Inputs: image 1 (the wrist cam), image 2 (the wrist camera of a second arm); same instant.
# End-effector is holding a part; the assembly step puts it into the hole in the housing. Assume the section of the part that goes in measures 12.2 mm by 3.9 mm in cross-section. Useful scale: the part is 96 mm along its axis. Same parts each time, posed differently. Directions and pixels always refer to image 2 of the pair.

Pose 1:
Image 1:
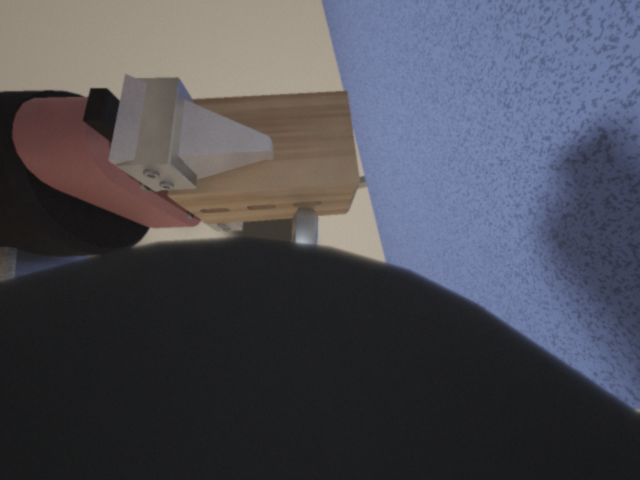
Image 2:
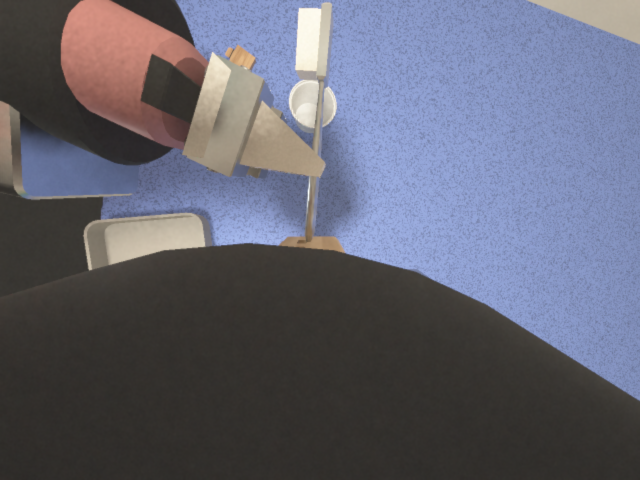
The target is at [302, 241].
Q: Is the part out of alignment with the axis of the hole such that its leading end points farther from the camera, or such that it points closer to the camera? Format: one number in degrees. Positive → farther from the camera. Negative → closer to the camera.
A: 7
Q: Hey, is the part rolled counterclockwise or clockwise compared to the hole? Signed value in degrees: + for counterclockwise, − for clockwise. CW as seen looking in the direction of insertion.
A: -6
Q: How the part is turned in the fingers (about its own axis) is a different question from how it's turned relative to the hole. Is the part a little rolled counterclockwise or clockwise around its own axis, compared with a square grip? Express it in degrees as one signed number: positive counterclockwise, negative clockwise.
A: -6
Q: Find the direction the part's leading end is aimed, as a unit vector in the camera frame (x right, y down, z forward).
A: [-0.09, 0.96, 0.25]

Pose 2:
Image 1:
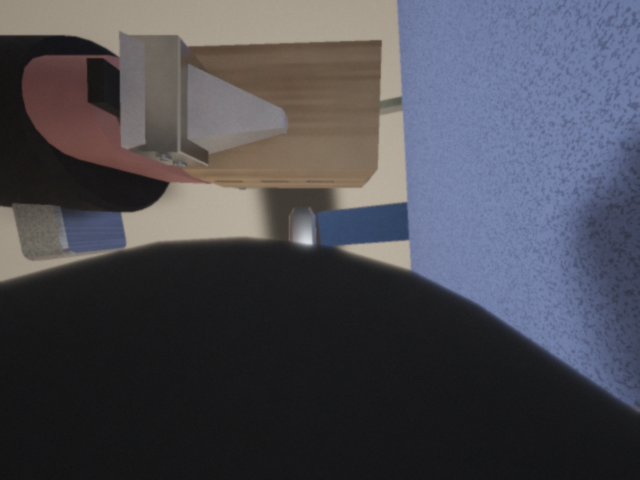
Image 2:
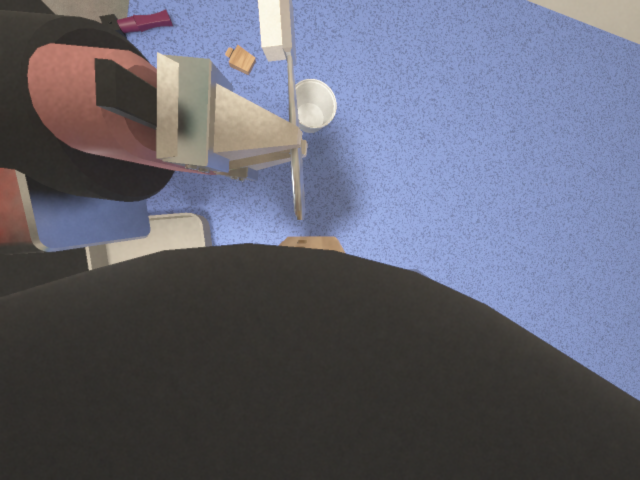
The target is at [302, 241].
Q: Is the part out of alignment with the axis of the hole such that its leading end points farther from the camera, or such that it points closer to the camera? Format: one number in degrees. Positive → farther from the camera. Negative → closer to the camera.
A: -2
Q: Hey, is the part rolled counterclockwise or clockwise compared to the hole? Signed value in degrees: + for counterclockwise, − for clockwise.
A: -4
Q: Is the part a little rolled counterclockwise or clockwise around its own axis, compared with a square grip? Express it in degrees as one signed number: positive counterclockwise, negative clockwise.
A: 0
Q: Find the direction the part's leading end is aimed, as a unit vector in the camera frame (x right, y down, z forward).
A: [0.06, 0.99, 0.11]

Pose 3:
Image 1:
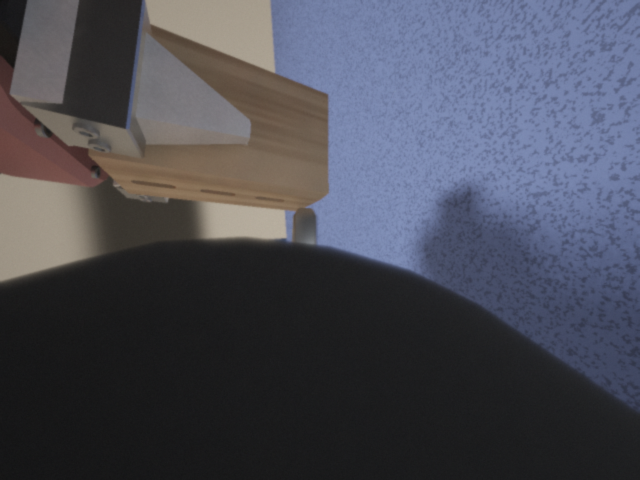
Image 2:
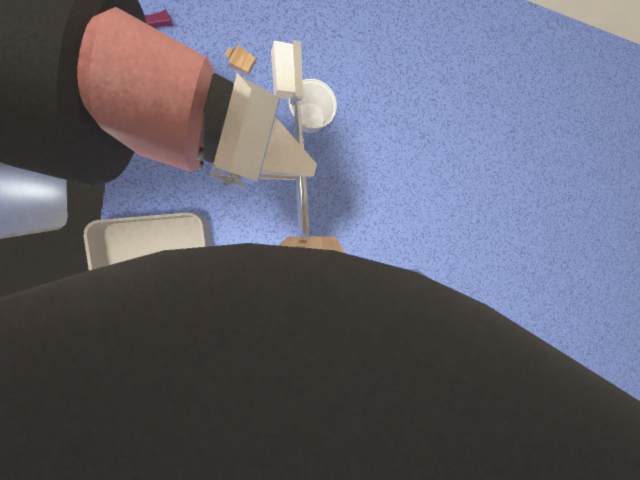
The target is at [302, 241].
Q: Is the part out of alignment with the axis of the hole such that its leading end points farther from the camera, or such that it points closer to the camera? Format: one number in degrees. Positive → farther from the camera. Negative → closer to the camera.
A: 3
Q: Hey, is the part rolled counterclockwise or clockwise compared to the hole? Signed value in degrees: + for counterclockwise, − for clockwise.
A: 20
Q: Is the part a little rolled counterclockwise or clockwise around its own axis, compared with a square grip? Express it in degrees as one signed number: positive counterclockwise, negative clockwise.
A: -6
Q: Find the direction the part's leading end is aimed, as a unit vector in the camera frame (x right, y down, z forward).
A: [0.04, 0.98, 0.19]

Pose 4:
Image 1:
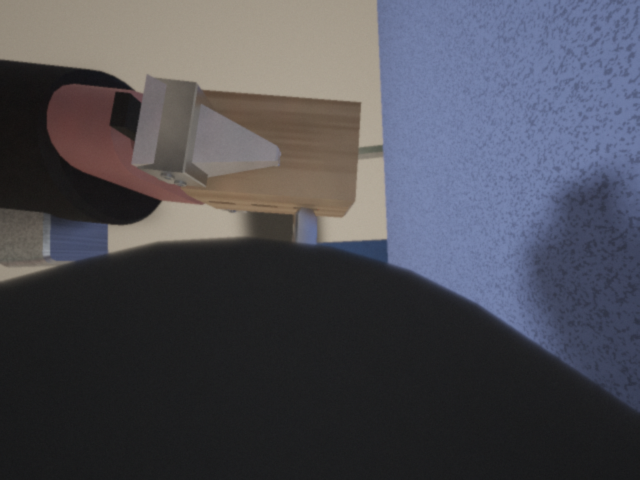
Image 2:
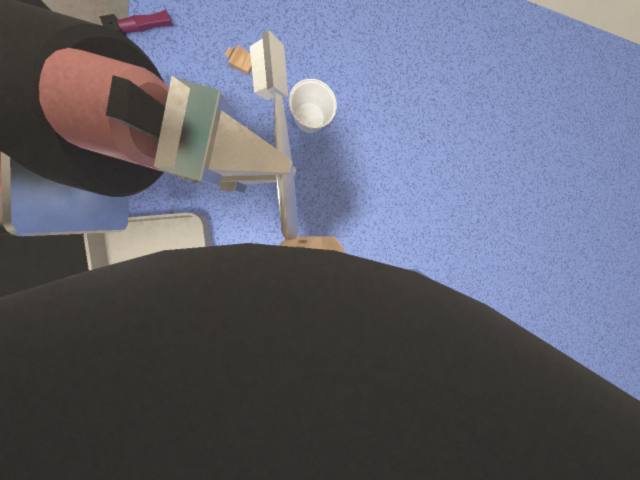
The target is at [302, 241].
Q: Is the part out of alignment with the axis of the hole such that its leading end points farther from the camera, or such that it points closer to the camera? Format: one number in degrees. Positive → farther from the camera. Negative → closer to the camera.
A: -3
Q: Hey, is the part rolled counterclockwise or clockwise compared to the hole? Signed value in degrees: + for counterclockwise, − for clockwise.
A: -30
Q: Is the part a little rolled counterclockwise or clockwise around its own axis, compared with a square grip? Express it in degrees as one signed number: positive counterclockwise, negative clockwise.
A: -30
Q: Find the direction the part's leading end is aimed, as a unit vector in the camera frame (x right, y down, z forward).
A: [0.08, 0.99, 0.10]
